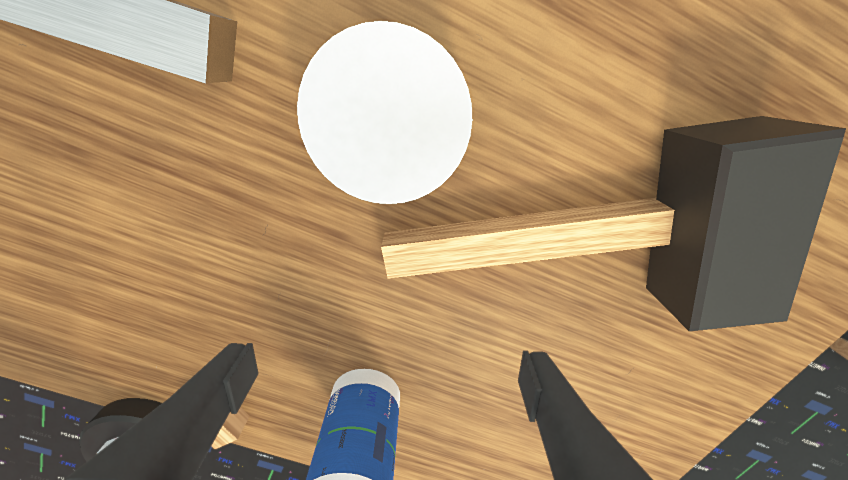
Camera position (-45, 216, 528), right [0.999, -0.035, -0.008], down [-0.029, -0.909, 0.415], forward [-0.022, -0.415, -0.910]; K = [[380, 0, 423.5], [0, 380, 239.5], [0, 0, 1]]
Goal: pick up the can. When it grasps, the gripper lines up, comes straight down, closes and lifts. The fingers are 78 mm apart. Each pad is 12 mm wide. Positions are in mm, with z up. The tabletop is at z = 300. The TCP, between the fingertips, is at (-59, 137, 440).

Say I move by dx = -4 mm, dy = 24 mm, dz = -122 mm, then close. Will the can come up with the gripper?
No.

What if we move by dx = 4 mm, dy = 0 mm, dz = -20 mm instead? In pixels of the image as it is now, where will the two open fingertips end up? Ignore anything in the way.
(291, 317) and (518, 323)
